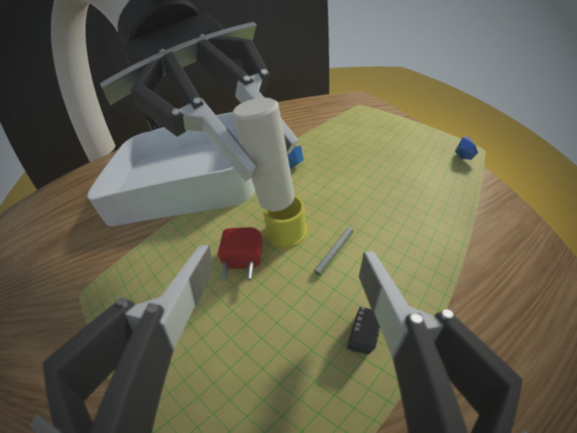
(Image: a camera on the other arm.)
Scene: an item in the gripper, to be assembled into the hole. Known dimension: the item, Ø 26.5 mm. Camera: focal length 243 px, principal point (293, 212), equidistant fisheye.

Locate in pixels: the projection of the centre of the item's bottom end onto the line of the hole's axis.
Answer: (281, 195)
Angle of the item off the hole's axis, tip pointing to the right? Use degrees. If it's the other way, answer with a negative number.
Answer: +4
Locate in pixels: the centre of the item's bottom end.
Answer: (276, 199)
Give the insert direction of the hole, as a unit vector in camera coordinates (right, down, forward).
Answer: [0.06, 0.71, 0.70]
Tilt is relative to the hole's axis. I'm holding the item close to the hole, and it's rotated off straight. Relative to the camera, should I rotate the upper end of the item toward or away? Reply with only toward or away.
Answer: away
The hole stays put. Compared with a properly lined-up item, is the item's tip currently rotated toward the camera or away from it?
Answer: The tip is rotated 3° away from the camera.
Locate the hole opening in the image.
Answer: (283, 206)
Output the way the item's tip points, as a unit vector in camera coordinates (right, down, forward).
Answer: [0.13, 0.66, 0.74]
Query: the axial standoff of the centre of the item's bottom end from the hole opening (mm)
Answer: 11
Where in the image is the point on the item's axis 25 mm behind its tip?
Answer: (270, 173)
